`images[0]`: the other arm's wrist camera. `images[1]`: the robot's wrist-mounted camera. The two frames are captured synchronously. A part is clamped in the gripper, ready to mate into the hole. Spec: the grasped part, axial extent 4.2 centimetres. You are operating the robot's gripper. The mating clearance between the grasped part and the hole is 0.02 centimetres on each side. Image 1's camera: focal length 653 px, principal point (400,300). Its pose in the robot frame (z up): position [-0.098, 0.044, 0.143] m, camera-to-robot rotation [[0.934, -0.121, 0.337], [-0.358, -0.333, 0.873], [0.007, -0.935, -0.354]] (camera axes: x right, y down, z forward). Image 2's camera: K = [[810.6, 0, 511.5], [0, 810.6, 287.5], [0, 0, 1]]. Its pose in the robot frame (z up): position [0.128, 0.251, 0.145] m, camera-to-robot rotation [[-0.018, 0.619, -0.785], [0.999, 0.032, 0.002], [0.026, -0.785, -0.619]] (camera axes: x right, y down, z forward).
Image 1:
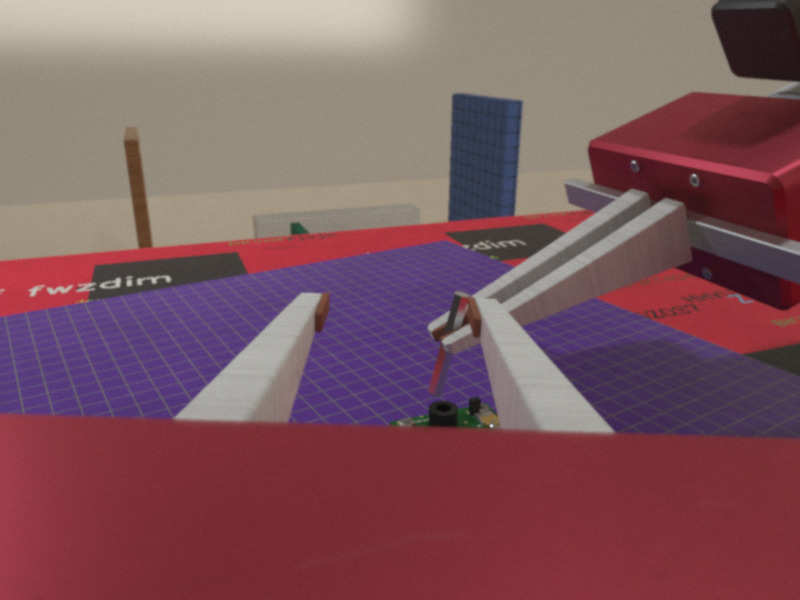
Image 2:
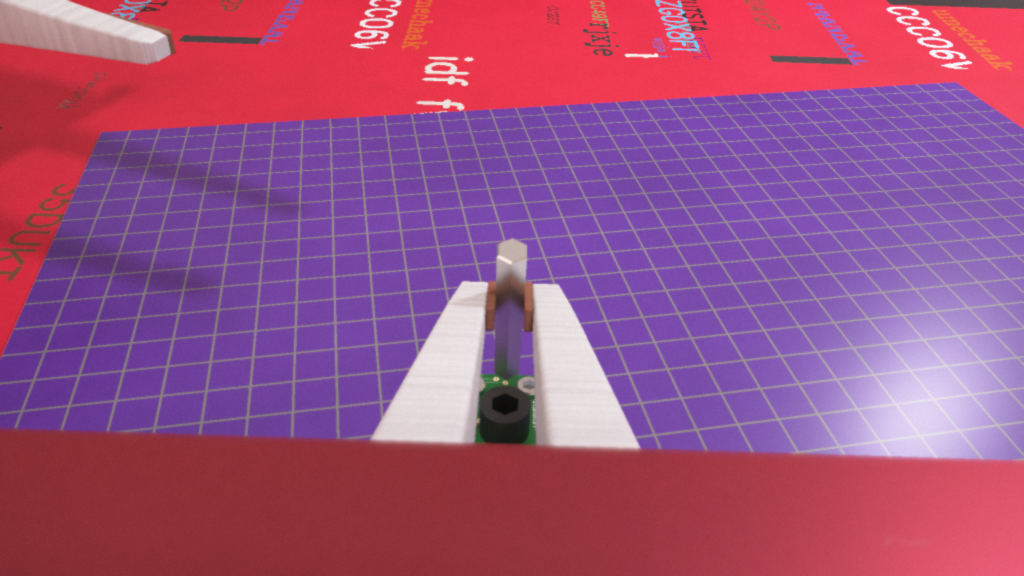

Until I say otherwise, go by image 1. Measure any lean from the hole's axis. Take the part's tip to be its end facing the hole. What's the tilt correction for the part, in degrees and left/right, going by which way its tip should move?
13° right
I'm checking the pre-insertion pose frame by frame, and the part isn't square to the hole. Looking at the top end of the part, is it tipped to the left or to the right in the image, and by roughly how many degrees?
To the right, about 13°
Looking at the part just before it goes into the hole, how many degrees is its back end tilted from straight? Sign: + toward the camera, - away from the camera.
-7°
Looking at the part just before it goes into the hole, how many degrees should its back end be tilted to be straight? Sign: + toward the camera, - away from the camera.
+7°
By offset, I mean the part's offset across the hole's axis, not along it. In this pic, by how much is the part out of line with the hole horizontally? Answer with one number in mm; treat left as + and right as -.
+3.7 mm
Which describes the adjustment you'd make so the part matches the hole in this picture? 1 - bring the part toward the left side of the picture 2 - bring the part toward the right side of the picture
2
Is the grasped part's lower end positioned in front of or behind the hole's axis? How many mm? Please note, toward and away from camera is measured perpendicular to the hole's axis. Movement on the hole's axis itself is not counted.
in front, 1.5 mm
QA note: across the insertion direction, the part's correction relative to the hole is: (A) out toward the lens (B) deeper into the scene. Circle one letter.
B
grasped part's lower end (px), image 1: (434,393)
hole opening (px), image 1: (443,407)
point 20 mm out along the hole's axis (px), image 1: (444,362)
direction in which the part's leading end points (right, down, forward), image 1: [-0.24, 0.94, 0.25]
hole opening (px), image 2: (505,404)
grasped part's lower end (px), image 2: (506,368)
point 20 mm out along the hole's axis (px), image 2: (507,337)
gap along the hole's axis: 7.2 mm
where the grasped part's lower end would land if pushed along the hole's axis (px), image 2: (506,391)
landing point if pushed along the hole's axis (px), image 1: (434,409)
